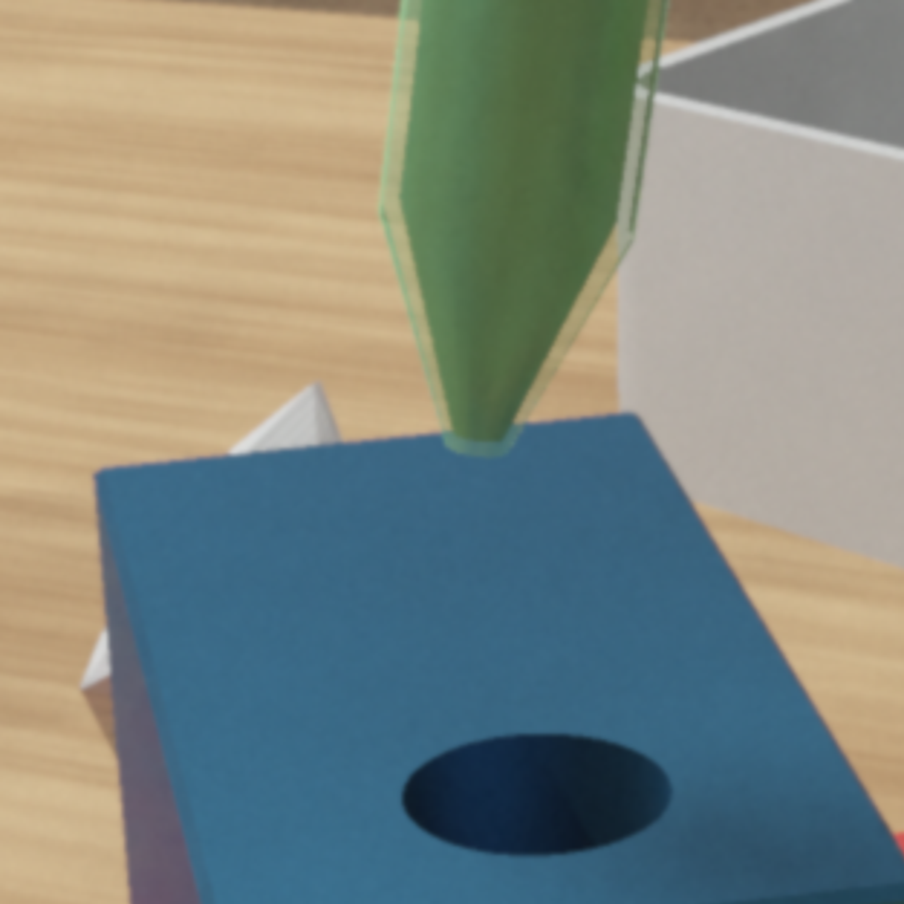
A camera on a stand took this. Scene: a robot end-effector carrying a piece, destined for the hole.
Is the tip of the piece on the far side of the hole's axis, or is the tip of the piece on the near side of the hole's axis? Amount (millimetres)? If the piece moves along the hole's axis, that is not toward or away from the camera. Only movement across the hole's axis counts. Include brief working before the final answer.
Lower end at (477, 447), hole at (536, 792)
Gap along the axis ≈ 22.4 mm
Pushed straight in, it lands at (487, 789)
Its miss has a component of 5.0 px to the far side
Scale that way ≈ 7.4 px/mm
Offset = 5.0 / 7.4 = 0.7 mm
So: 0.7 mm to the far side

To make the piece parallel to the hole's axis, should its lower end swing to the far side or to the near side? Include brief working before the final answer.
If it were straight, the piece would be seen about 68° from end-on
It's seen about 74° from end-on
Its top leans 74 - 68 = 6° to the far side, so its lower end points to the near side
So: far side

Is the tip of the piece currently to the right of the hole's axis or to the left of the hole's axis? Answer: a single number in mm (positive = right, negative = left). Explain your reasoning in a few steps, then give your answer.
Lower end at (477, 447), hole at (536, 792)
Gap along the axis ≈ 22.4 mm
Pushed straight in, it lands at (487, 789)
Its miss has a component of 49.0 px left
Scale that way ≈ 16.32 px/mm
Offset = 49.0 / 16.32 = 3.0 mm
So: -3.0

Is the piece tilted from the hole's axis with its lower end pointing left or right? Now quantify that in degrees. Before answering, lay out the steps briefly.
Lower end at (477, 447)
20 mm back along its center line: (521, 104)
If it were straight, that would be at (466, 111)
The difference has a component of 54.7 px right
At about 17.88 px/mm, that's 54.7 / 17.88 = 3.1 mm
Its top leans asin(3.1 / 20) = 9° that way, so its lower end points left
So: 9° left

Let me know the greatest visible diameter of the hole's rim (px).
271

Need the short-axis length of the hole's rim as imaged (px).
123

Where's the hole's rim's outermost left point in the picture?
(401, 797)
